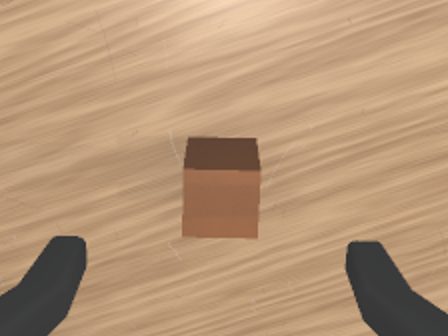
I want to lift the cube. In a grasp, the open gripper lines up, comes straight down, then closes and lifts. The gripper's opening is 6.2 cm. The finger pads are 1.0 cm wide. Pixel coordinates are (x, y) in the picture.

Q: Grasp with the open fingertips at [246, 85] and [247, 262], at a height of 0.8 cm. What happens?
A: It's held firmly, and lifts cleanly.
